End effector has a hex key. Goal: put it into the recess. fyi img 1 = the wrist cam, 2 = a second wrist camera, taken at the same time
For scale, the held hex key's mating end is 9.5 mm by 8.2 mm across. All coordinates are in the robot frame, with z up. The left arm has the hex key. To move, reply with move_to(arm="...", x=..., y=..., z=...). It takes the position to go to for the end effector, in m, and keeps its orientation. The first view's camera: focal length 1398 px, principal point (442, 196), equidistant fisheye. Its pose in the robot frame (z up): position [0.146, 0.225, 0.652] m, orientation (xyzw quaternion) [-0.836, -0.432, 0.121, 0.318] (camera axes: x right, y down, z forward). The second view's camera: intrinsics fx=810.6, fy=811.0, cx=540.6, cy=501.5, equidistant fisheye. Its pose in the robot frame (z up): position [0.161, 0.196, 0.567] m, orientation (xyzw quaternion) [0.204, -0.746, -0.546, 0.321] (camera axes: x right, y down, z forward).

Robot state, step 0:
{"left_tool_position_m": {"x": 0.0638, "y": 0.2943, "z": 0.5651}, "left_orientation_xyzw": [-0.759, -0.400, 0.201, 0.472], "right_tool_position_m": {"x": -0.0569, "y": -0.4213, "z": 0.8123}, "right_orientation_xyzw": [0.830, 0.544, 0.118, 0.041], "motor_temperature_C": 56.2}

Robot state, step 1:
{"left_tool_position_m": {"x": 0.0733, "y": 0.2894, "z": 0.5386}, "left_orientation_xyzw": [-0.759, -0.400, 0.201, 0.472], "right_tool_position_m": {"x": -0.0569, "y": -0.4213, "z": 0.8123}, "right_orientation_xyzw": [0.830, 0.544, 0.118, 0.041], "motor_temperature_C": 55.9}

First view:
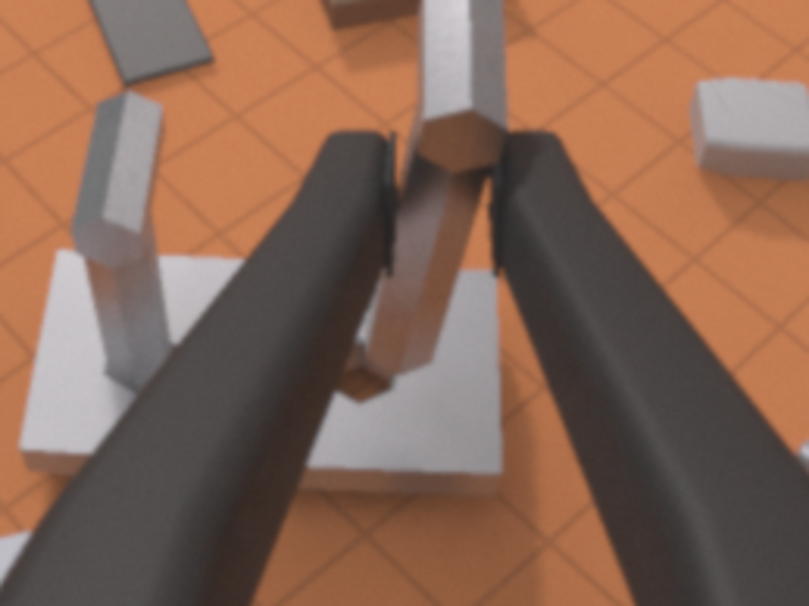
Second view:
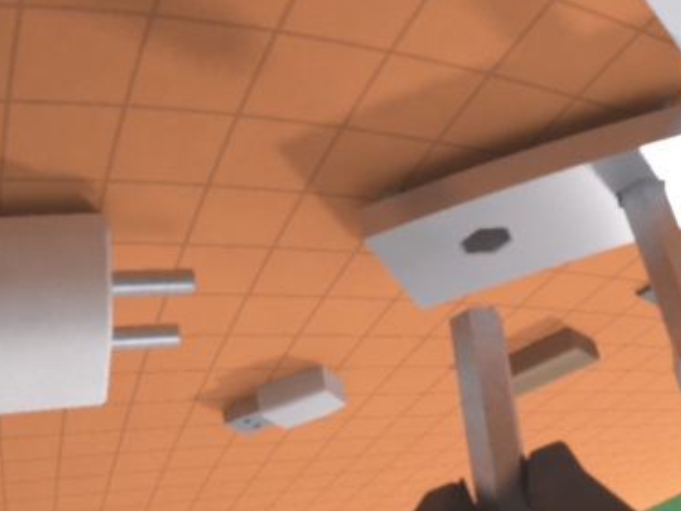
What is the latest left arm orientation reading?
[-0.759, -0.400, 0.201, 0.472]
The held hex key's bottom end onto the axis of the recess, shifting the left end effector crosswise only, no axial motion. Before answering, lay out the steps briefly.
Now at {"x": 0.0733, "y": 0.2894, "z": 0.5386}
Move by {"x": -0.0085, "y": 0.0008, "z": 0.0000}
x: 0.0733 - 0.0085 = 0.0648
y: 0.2894 + 0.0008 = 0.2902
z: 0.5386 + 0.0000 = 0.5386
So: move_to(arm="left", x=0.0648, y=0.2902, z=0.5386)
